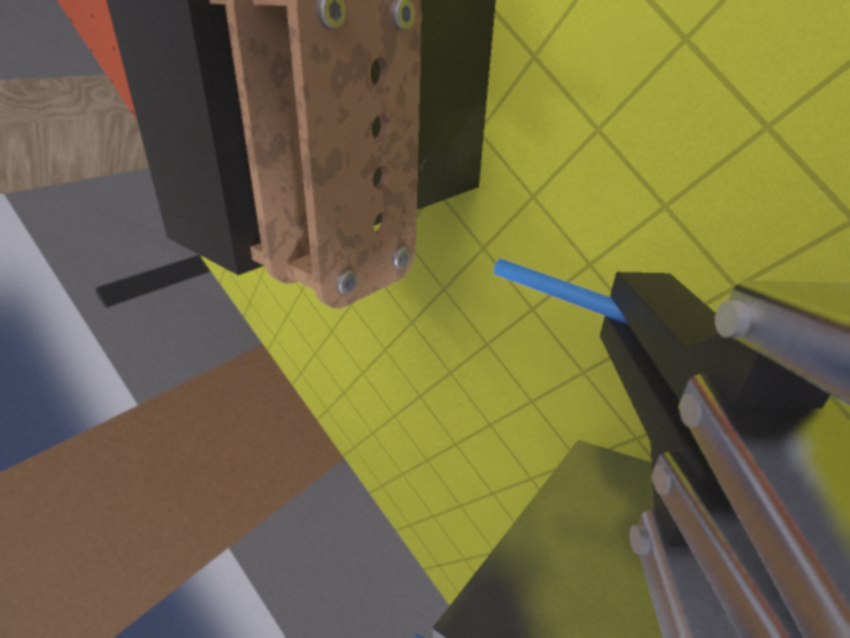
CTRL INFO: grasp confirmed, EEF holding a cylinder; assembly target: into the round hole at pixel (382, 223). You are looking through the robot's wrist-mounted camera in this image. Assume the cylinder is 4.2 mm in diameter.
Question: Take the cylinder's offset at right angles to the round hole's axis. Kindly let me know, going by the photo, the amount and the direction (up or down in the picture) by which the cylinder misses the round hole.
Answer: Down, 0.6 mm
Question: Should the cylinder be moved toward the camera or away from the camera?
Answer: toward the camera
